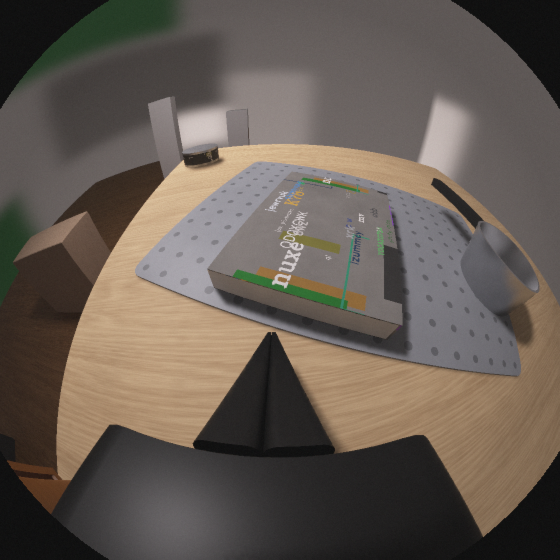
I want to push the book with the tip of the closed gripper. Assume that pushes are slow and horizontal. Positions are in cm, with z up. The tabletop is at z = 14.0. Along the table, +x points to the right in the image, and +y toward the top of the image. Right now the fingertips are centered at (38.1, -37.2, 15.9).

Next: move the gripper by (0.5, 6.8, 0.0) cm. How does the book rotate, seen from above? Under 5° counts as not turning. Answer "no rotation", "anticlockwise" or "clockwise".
clockwise

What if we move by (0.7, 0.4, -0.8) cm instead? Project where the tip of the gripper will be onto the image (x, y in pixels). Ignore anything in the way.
(282, 336)
